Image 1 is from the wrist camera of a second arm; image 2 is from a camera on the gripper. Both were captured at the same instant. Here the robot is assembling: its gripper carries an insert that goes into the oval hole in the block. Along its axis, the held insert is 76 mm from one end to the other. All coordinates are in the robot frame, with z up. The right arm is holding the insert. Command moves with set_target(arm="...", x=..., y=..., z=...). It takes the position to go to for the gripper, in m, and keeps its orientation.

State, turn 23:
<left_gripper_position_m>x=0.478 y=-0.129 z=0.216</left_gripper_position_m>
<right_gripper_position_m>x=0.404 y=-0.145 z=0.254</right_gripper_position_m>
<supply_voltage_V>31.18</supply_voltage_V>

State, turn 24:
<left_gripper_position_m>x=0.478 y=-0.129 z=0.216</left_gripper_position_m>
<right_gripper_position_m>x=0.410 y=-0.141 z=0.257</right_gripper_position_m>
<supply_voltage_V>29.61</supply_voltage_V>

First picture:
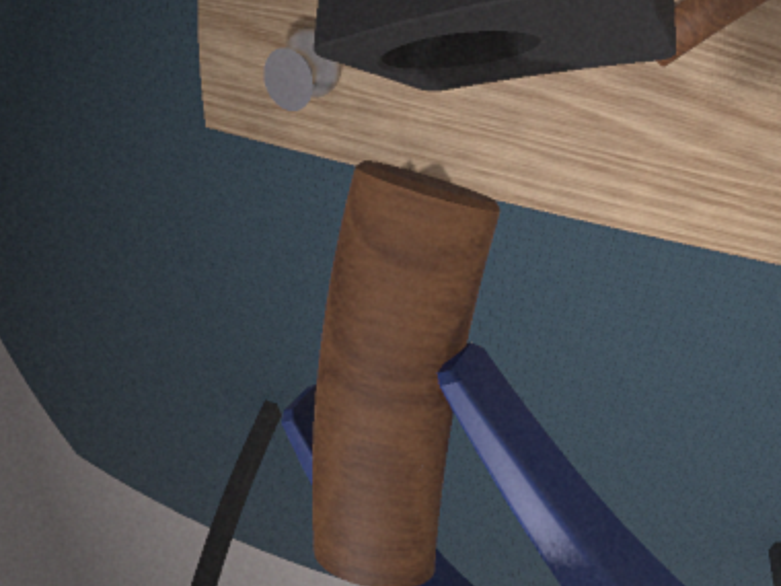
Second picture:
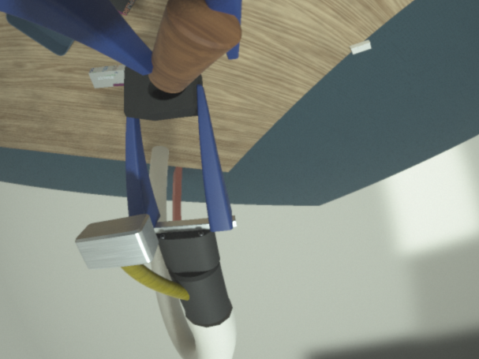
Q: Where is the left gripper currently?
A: x=0.478 y=-0.129 z=0.216
